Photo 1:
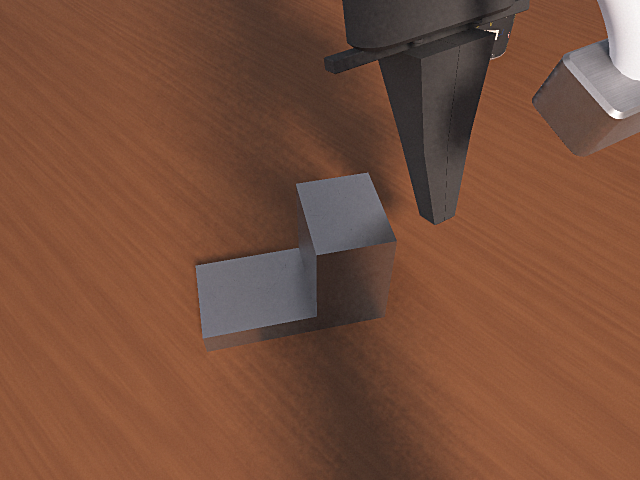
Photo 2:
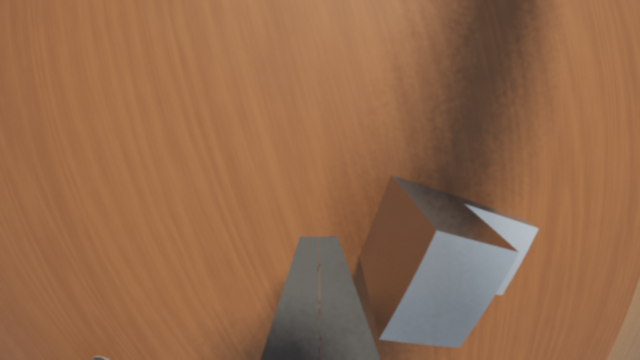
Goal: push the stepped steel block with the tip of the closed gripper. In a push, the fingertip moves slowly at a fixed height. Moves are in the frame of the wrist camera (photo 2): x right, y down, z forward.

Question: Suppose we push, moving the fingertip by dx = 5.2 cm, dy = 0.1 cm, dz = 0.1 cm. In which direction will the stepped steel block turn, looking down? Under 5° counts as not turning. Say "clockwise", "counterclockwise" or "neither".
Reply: clockwise

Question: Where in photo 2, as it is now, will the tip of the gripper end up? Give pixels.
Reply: (441, 245)

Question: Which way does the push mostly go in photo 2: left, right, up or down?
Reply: right

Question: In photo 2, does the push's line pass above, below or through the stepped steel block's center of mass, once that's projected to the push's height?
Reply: Above it

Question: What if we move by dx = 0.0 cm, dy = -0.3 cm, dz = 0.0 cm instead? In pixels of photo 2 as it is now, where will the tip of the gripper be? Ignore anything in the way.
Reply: (318, 239)

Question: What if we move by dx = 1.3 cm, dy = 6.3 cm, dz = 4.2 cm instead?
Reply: (340, 333)

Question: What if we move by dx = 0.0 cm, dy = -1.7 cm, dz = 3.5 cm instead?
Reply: (319, 199)
